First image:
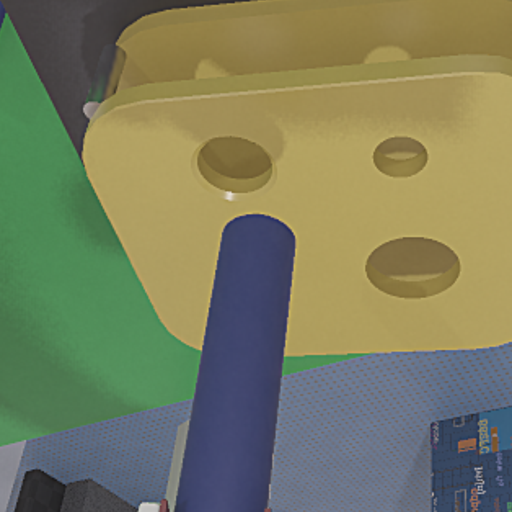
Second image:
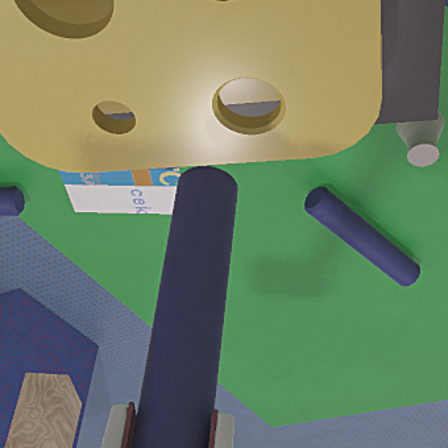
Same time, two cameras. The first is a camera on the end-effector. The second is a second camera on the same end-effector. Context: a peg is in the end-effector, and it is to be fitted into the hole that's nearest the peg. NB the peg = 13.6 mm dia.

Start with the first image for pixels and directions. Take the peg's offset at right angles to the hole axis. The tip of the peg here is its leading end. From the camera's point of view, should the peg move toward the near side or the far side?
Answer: Toward the far side.

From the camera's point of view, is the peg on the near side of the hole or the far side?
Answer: The near side.

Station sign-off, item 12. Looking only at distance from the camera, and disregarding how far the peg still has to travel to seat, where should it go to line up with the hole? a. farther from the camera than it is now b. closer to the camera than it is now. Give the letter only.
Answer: a

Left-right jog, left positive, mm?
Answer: 7 mm
